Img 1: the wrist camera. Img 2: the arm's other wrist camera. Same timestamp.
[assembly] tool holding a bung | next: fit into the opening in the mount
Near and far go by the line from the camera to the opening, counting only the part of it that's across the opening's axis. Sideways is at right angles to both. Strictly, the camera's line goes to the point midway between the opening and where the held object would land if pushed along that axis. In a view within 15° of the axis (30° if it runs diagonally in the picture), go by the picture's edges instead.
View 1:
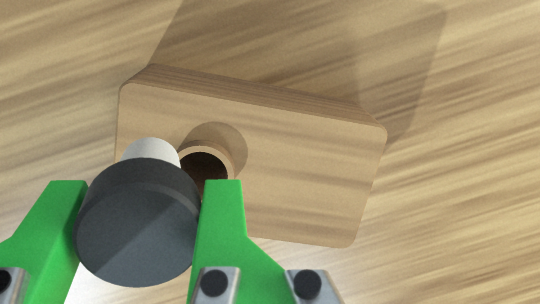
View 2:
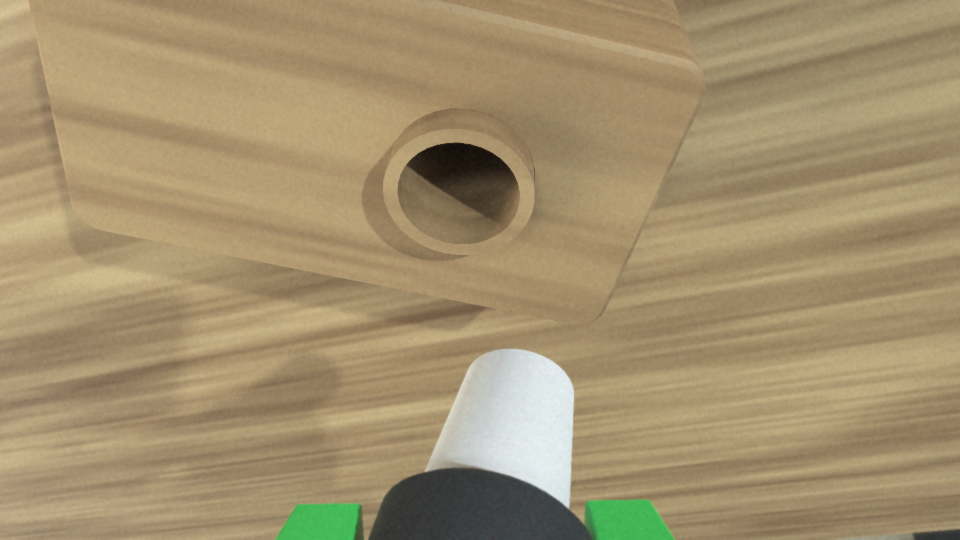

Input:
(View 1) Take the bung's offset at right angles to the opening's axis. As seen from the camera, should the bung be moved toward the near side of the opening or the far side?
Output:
far
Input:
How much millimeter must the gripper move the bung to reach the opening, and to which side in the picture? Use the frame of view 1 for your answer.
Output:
16 mm to the right
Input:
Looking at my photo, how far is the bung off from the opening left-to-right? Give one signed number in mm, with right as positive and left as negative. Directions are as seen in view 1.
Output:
-16 mm
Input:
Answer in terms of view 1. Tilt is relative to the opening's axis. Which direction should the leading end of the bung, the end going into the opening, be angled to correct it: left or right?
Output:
right
